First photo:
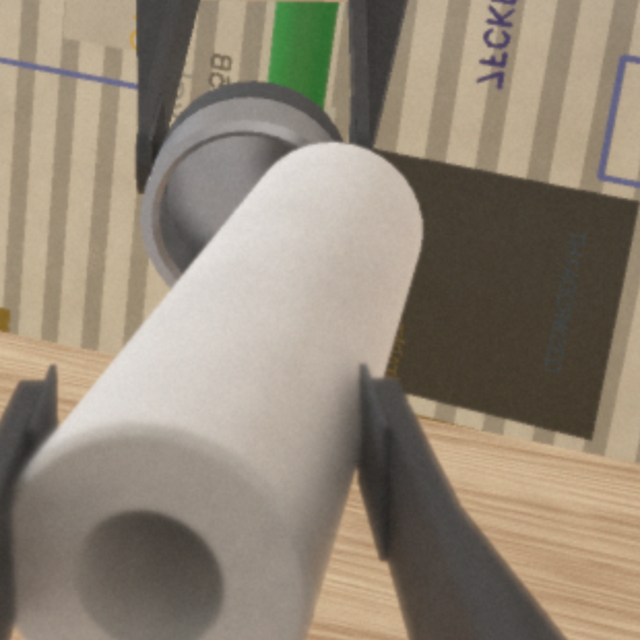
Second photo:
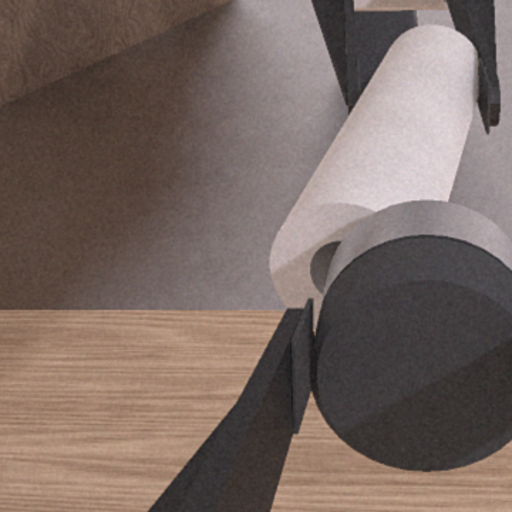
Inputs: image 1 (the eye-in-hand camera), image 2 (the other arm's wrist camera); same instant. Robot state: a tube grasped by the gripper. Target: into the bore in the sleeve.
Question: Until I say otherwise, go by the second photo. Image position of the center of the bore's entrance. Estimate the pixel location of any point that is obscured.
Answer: (426, 293)

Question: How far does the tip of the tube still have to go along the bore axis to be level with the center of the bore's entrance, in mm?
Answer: 4.6 mm

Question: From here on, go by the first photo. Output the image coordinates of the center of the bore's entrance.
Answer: (245, 222)

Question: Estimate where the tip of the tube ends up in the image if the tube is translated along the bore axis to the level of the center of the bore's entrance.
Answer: (334, 217)

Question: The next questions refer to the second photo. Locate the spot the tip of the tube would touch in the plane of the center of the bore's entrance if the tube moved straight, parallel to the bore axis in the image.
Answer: (343, 286)

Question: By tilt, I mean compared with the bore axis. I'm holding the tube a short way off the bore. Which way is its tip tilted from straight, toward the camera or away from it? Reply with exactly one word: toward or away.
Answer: away

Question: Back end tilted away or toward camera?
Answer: toward

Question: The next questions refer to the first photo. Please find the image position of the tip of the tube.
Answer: (334, 228)

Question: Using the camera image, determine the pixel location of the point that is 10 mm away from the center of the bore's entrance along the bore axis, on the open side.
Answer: (241, 246)

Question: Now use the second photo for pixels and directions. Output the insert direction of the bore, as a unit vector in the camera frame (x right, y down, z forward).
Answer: [-0.01, 0.35, -0.94]

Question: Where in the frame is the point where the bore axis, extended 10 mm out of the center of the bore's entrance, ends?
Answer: (426, 264)

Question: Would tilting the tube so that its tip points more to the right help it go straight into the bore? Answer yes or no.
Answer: yes

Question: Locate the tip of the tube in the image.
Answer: (345, 273)

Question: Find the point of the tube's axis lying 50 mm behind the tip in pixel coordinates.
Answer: (399, 149)
